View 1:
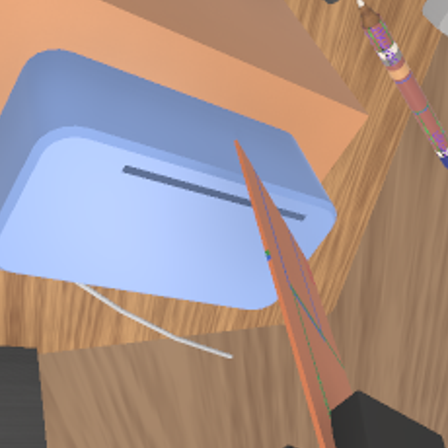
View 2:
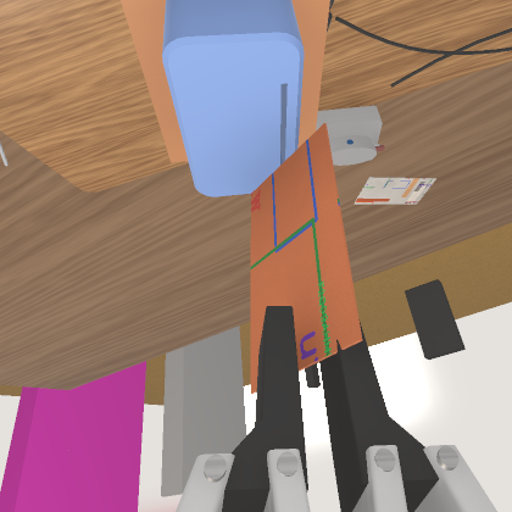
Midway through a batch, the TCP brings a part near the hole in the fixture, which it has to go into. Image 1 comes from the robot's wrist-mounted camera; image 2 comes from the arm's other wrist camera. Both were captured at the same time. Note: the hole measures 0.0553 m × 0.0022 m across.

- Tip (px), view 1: (274, 207)
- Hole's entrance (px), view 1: (222, 195)
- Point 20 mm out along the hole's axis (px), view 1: (244, 247)
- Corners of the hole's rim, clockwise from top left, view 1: (126, 165), (306, 215), (302, 221), (122, 172)
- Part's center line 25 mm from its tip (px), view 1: (295, 274)
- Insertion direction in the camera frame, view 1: [-0.39, -0.62, 0.68]
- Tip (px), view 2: (285, 161)
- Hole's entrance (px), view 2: (283, 136)
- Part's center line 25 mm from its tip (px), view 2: (288, 207)
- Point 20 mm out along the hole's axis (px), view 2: (289, 175)
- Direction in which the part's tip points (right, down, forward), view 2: [-0.08, -0.75, 0.65]
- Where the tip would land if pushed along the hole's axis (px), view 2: (285, 160)
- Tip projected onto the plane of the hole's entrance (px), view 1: (274, 206)
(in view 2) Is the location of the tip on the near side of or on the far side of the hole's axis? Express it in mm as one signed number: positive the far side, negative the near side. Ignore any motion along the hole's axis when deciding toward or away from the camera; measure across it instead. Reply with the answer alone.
16
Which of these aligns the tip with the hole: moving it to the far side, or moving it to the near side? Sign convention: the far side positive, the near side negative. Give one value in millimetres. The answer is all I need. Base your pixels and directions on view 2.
-16
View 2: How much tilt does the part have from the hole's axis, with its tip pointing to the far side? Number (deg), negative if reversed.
5
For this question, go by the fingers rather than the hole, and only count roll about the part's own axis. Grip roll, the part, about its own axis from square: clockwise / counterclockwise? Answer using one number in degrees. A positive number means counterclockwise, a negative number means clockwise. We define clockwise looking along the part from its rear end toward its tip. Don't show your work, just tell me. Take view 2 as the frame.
-28
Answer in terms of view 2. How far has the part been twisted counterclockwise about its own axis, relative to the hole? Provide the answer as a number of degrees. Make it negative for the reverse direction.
-35
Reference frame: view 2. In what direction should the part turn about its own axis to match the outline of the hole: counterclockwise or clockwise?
Counterclockwise
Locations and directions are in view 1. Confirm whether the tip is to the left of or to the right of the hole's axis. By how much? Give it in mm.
11 mm right
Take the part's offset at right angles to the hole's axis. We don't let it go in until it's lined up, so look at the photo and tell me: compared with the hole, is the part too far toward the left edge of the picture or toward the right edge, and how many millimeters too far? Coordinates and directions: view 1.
Toward the right edge, 11 mm
